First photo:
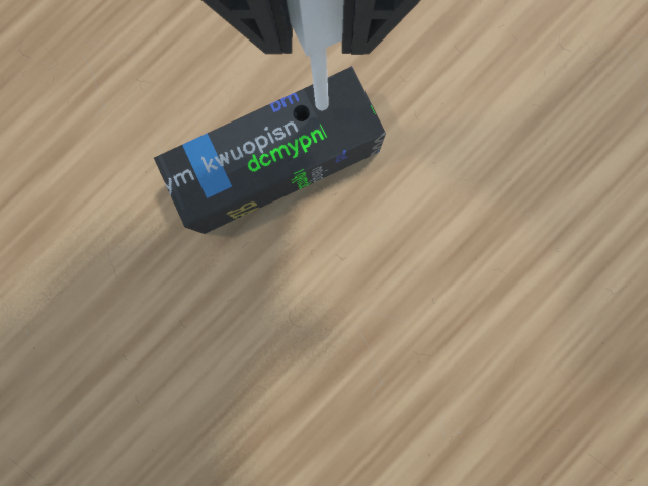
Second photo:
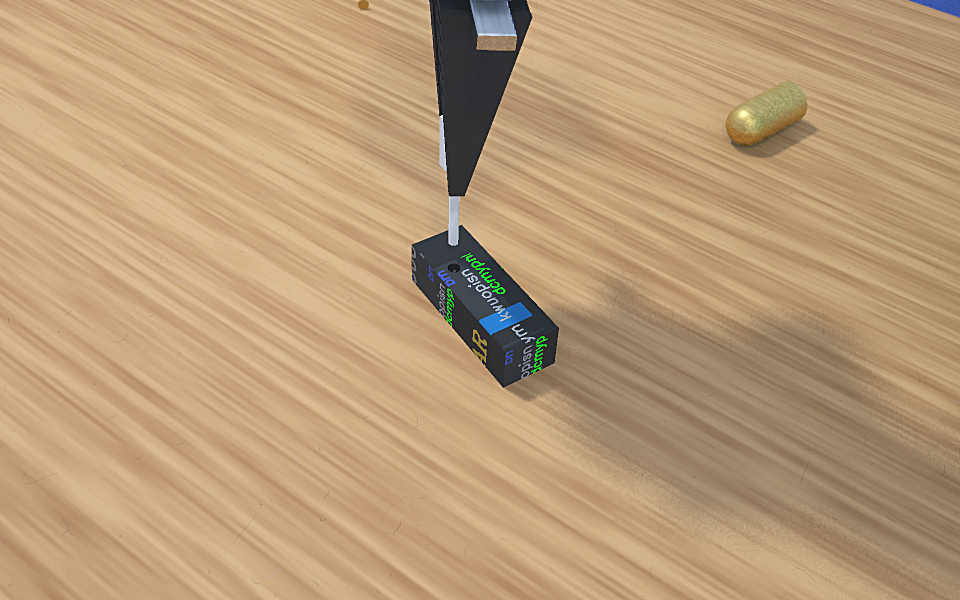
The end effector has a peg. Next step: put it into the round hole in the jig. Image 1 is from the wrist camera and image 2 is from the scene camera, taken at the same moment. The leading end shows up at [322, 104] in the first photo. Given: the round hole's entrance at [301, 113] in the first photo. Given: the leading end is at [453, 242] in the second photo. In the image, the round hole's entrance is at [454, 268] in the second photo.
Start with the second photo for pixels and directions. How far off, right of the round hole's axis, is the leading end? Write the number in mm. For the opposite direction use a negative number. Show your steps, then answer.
Leading end at [453, 242], round hole at [454, 268]
Gap along the axis ≈ 8.6 mm
Pushed straight in, it lands at [453, 256]
Its miss has a component of 1.3 px left
Scale that way ≈ 2.23 px/mm
Offset = 1.3 / 2.23 = 0.6 mm
Answer: -0.6
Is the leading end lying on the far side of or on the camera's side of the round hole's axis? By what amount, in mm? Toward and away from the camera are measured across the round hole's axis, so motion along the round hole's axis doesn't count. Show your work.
The second photo: leading end at [453, 242], round hole at [454, 268]
The first photo: leading end at [322, 104], round hole at [301, 113]
Let g be the gap along the axis, d the offset away from the second photo's camera, and s the offset to the right in the second photo
s ≈ -0.6 mm
In the second photo it looks 11.4 mm out along the axis: 0.73 g + 0.69 d = 11.4
In the first photo it looks 7.3 mm across the axis (right is positive): 0.95 d - 0.31 s = 7.3
Solving: g = 8.5 mm, d = 7.5 mm
Answer: far side, 7.5 mm
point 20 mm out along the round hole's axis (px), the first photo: [296, 88]
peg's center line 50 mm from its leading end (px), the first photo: [314, 10]
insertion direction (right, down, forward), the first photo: [0.01, 0.08, 1.00]
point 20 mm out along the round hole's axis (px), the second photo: [454, 234]
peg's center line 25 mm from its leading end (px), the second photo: [454, 199]
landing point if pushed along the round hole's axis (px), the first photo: [322, 114]
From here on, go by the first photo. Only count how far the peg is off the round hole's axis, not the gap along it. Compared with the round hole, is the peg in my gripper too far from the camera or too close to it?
It's too close to the camera.
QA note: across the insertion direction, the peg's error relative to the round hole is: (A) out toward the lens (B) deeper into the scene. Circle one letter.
A
